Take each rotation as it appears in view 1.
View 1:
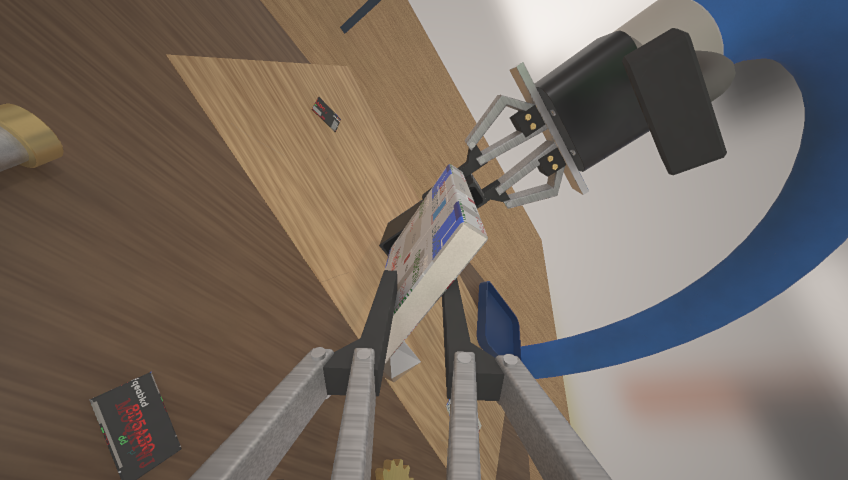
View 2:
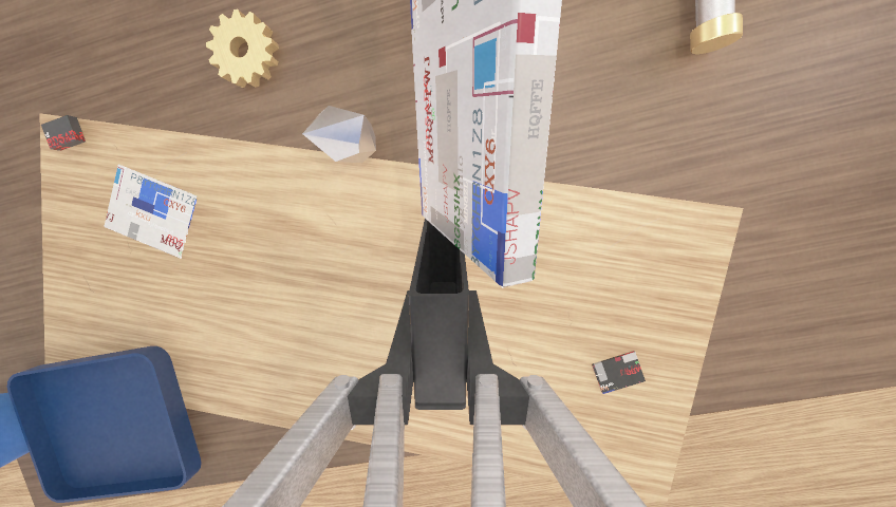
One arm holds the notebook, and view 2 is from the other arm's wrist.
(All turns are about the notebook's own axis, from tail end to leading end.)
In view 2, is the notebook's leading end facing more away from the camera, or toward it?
Away

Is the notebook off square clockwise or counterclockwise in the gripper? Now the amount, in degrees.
31° clockwise

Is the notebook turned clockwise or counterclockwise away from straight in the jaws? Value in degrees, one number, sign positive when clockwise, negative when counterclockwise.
31
